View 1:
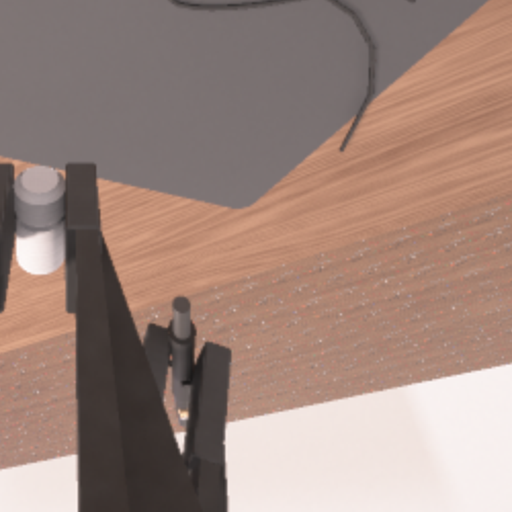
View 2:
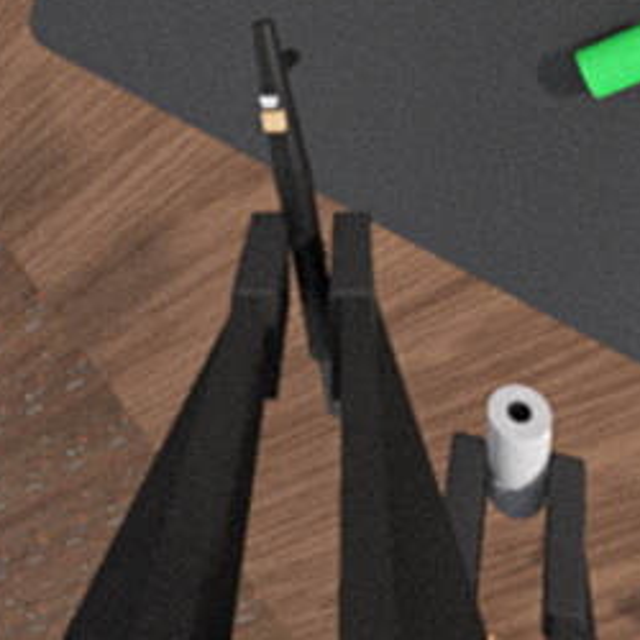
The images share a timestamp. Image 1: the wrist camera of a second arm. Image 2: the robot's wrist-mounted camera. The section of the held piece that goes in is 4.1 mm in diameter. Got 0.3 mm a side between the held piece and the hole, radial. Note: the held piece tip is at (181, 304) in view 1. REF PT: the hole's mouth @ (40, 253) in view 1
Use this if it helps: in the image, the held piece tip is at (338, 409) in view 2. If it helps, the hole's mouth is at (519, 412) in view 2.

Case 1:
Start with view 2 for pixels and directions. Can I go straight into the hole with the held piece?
Not yet. Tilt the held piece's tail end 6 degrees right and 10 degrees to the near side, pivoting on its tip. Shift the held piece 33 mm right and 3 mm to the far side. Then slide it straight in.
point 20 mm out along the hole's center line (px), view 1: (41, 305)
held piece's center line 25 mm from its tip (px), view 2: (315, 290)
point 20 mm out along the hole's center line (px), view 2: (522, 333)
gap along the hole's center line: 4 mm
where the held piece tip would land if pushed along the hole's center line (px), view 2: (340, 423)
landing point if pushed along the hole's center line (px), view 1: (183, 293)
